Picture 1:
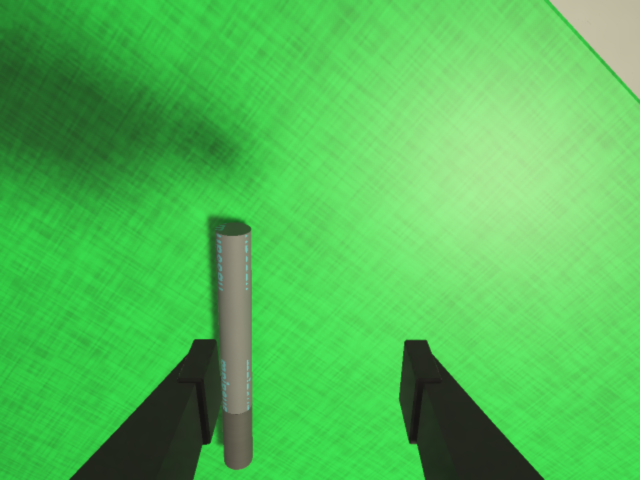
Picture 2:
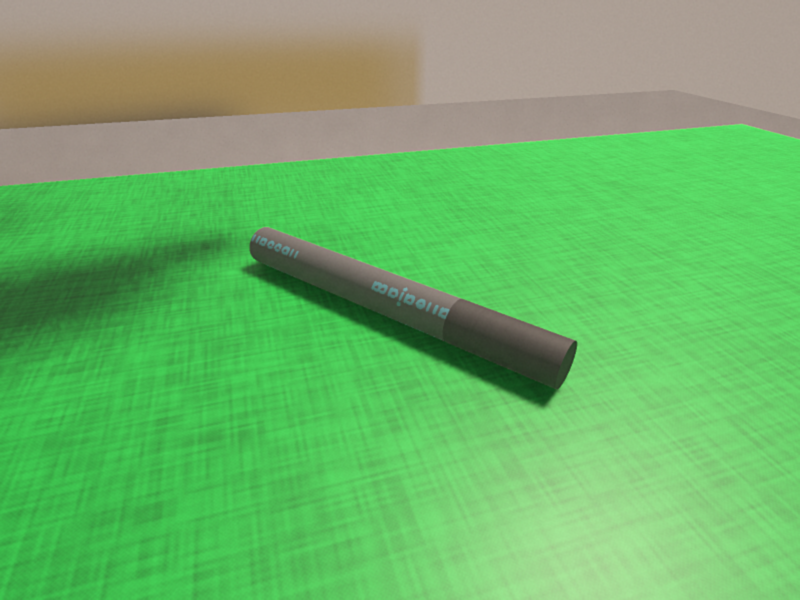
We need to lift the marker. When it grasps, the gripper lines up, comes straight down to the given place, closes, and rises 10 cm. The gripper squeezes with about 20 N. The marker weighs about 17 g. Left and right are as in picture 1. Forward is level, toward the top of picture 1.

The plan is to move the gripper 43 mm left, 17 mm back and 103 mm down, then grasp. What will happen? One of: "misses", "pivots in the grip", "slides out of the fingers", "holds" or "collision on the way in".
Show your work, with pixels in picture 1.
Open fingertips: [173, 255] and [269, 255]
Their height above the table: 3 mm
Way in: clear.
The fingers overlap it by 13 mm from their tips.
Width at the pads: 15 mm
Once gripped, the pads press on it head-on.
Weight: about 17 g
Center of mass: [236, 357], 55 mm horizontally from the middle of where it's gripped
The pads can hold that.
Answer: holds

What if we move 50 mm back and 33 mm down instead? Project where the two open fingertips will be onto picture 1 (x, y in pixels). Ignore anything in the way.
[250, 421] and [376, 421]
